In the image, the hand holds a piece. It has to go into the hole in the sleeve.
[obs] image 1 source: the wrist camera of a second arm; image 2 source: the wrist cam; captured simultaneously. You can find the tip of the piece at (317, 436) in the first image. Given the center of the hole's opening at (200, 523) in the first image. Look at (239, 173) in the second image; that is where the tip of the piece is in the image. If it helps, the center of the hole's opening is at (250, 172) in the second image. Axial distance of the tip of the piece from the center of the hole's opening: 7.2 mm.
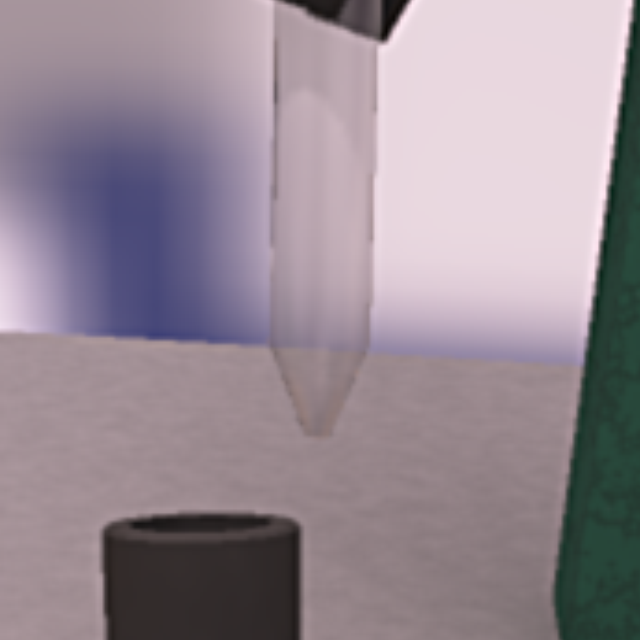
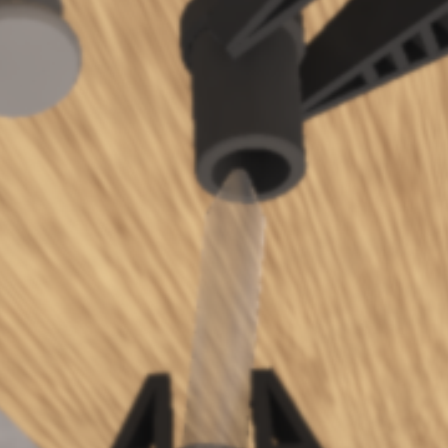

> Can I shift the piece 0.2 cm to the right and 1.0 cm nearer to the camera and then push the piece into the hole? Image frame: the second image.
Not yet. That move goes the wrong way. Swing the piece's rear end 7 deg to the right, pivoting on its tip. Shift the piece 0.2 cm to the right and 1.0 cm further from the camera. Then push it straight in.
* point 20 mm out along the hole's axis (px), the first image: (194, 279)
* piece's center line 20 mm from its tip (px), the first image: (323, 186)
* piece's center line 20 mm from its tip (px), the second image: (228, 297)
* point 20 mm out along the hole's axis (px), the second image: (258, 286)
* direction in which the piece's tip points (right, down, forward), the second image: [0.08, -0.93, 0.36]
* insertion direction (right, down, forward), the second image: [-0.04, -0.93, 0.37]
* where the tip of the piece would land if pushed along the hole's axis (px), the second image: (236, 132)
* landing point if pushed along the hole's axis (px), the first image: (317, 523)
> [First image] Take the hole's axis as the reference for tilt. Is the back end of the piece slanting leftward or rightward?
It slants rightward.
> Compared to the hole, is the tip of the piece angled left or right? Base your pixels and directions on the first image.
Left.
